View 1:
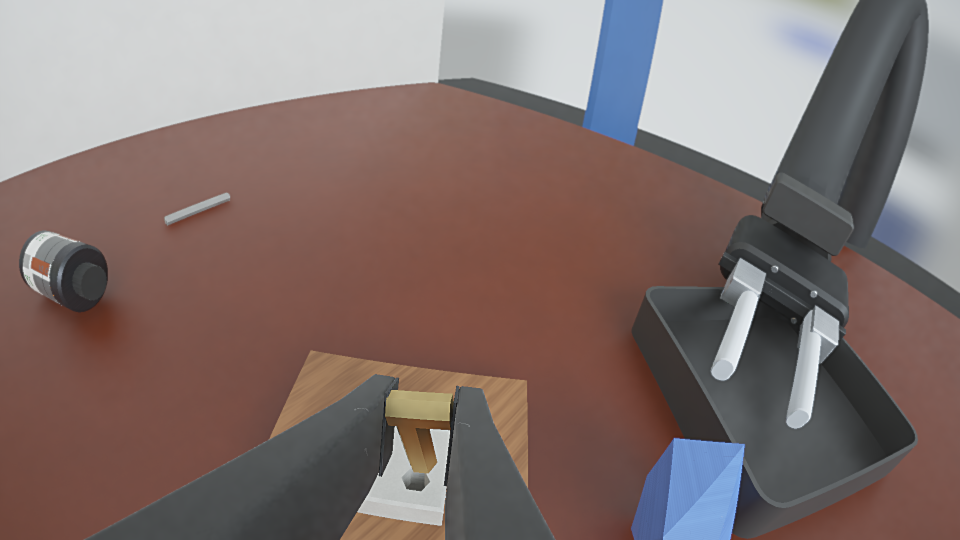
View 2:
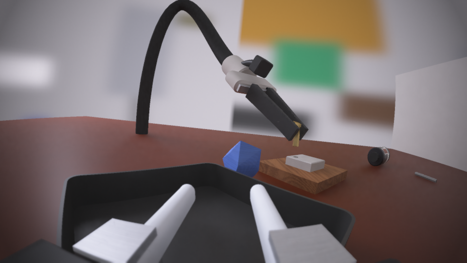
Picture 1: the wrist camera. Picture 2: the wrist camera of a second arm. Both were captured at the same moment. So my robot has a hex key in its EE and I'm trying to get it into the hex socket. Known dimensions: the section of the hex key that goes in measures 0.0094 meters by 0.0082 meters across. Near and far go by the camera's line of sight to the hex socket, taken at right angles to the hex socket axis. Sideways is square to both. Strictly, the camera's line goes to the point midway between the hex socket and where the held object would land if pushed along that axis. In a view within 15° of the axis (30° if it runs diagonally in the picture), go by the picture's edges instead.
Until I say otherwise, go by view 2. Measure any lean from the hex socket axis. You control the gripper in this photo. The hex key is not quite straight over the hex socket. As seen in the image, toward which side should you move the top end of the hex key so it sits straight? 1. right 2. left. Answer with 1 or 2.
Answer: 1

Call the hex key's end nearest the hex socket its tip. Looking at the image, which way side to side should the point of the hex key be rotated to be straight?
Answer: Left

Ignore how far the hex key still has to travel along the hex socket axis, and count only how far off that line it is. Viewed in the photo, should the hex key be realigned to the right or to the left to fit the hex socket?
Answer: Right

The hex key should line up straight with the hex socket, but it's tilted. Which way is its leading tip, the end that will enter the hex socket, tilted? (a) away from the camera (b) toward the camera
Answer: b

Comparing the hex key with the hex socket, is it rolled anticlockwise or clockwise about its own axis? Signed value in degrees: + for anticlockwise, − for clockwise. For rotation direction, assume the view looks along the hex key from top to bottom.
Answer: 0
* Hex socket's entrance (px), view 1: [415, 479]
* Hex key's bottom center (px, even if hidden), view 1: [423, 462]
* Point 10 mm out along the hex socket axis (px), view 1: [415, 465]
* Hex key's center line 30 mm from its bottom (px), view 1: [408, 414]
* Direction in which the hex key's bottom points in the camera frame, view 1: [0.03, 0.76, 0.65]
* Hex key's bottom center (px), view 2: [295, 146]
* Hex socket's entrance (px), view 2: [296, 157]
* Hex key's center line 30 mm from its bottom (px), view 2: [297, 126]
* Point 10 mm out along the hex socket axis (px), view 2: [297, 150]
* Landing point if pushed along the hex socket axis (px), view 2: [293, 156]
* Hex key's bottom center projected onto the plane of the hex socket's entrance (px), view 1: [422, 486]

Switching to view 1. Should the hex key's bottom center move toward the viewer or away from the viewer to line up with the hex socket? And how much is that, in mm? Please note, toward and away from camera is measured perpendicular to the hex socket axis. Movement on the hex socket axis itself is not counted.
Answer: Away, 2.5 mm

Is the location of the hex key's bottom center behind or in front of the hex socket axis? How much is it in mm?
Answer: In front, 2.5 mm
